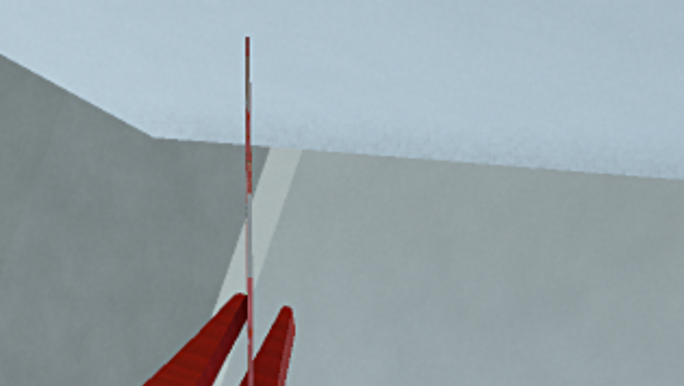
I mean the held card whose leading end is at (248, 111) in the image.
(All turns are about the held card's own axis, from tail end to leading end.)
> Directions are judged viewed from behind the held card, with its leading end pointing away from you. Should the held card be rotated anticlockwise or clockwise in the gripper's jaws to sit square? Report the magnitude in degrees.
anticlockwise, 25 deg
